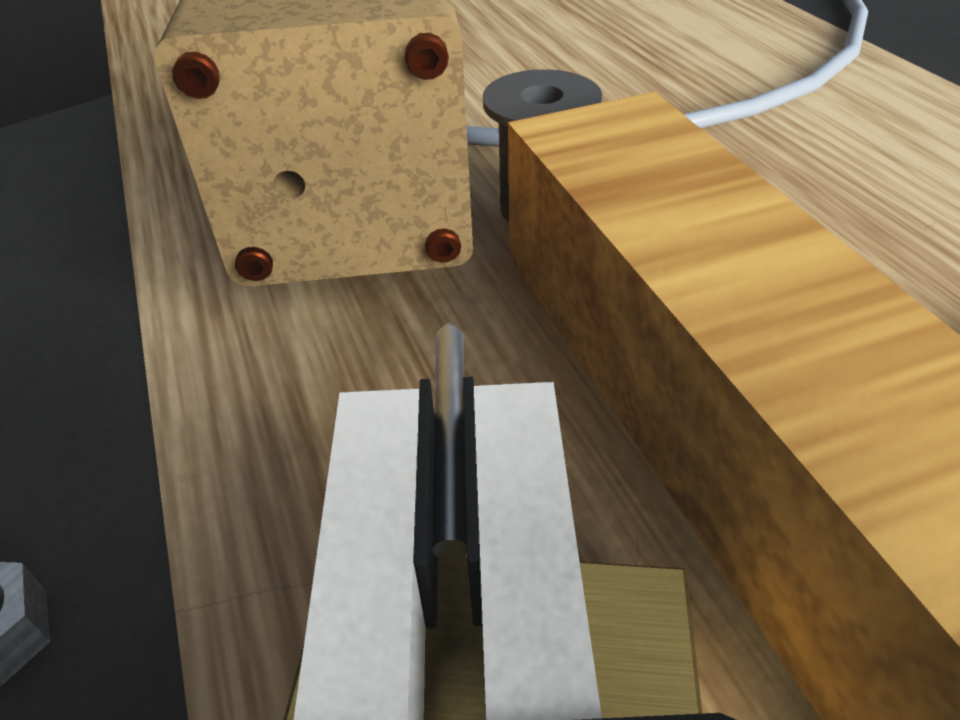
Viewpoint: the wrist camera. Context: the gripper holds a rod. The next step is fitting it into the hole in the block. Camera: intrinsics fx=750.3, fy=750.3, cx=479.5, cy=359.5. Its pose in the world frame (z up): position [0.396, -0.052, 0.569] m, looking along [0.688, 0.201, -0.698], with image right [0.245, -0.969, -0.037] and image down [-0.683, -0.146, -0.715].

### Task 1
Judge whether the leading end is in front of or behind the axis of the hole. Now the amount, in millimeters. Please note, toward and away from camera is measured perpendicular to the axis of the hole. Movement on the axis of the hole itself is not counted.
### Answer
5.2 mm behind
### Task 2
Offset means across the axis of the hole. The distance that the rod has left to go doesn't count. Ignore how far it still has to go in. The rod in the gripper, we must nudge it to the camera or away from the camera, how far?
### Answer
To the camera, 5.2 mm.
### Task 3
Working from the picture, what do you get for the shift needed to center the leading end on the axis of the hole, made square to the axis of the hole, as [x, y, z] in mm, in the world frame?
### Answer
[-8.5, 22.5, 8.6]
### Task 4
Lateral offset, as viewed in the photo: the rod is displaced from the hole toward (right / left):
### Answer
Right
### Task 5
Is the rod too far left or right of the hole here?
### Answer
right
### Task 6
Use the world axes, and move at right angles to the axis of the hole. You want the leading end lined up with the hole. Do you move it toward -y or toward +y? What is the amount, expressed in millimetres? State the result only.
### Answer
22.5 mm +y
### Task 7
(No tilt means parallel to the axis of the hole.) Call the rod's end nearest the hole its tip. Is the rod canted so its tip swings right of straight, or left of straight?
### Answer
Right
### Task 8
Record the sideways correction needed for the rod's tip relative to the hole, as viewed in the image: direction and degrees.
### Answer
Left, 5°
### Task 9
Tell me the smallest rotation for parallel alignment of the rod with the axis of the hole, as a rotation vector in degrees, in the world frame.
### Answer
[0, 0, 5]
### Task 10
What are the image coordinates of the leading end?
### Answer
(449, 325)
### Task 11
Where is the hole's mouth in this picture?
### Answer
(289, 184)
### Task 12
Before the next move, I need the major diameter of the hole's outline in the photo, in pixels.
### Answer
32
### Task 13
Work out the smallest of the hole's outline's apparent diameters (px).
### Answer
27
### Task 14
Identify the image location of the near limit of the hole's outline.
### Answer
(288, 170)
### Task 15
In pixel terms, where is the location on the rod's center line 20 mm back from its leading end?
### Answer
(450, 426)
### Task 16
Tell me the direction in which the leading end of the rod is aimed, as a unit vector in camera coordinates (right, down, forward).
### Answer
[-0.03, -0.69, 0.72]
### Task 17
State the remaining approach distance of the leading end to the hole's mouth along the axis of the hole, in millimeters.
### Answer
30.1 mm
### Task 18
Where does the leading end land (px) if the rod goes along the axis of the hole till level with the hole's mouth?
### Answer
(435, 214)
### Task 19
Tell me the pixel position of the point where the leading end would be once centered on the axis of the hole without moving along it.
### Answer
(274, 297)
